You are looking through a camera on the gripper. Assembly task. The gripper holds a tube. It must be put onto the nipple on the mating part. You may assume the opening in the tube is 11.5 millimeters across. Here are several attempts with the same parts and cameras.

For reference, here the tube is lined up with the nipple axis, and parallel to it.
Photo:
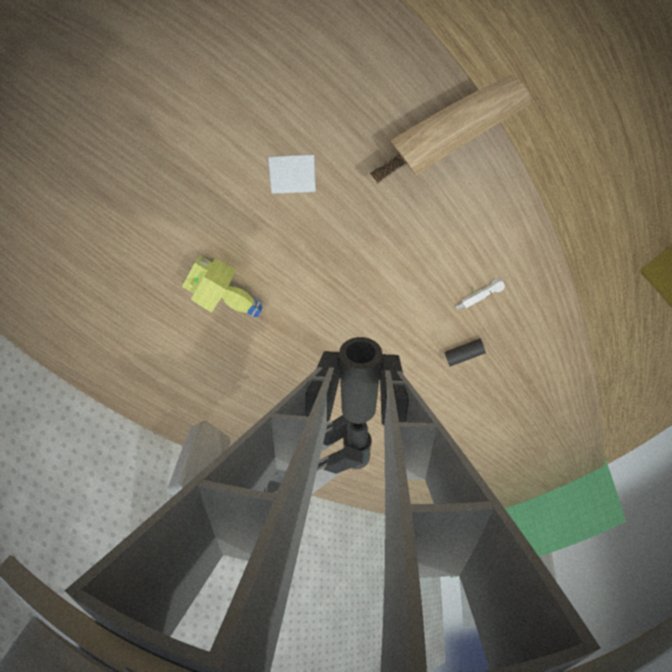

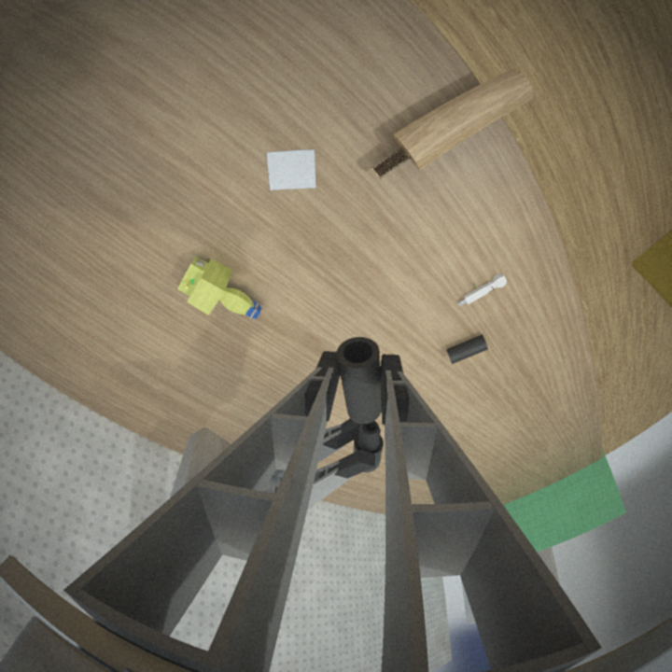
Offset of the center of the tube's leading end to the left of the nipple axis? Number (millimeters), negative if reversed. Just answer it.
3.7
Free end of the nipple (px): [370, 426]
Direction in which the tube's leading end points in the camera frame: [0.13, 0.72, 0.68]

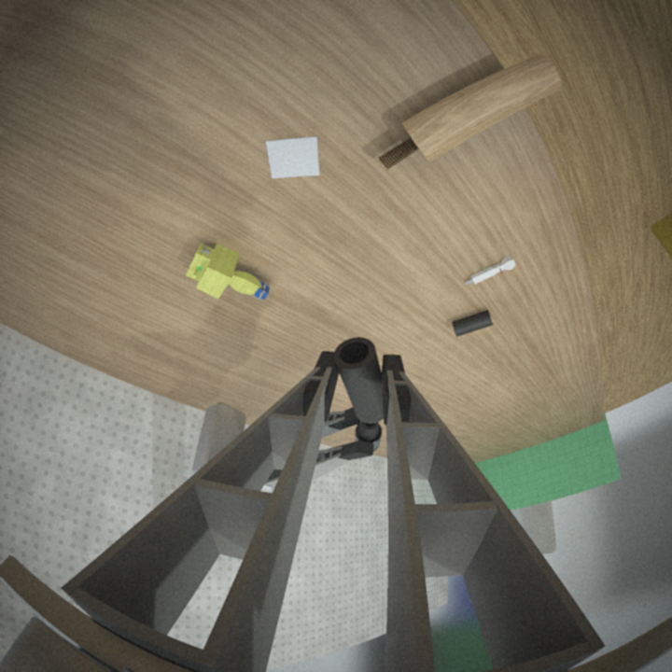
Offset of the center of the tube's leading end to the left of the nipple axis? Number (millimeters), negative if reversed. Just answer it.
-0.7
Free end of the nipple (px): [369, 422]
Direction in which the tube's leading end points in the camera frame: [0.26, 0.71, 0.66]
